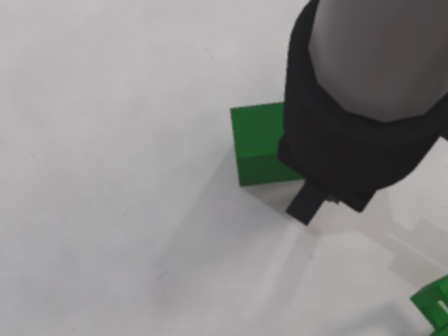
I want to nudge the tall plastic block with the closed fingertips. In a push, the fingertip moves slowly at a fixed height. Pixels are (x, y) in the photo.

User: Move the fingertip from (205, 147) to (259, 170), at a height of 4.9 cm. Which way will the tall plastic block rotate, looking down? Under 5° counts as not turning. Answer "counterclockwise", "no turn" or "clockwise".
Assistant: counterclockwise
